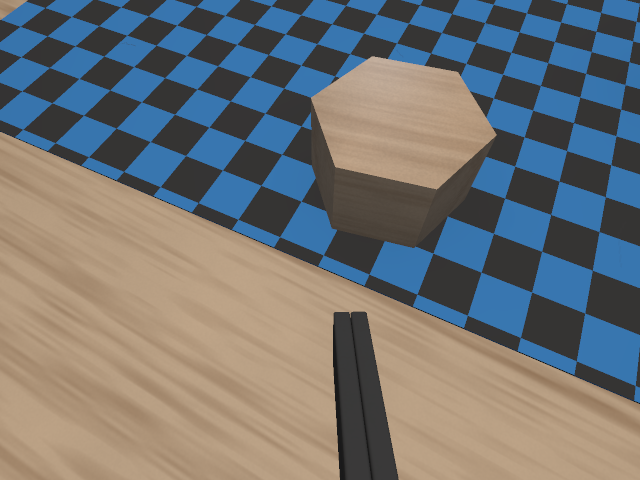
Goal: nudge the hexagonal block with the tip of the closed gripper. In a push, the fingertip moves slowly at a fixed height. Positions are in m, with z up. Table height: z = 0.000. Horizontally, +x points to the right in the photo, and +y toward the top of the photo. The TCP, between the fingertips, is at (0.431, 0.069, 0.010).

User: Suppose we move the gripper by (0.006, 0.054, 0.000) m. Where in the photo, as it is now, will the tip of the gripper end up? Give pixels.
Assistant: (360, 190)

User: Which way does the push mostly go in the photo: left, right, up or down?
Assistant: up

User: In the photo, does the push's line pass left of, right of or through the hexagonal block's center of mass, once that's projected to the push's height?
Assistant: Left of it

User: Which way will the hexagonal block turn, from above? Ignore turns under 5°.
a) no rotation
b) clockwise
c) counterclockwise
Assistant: b
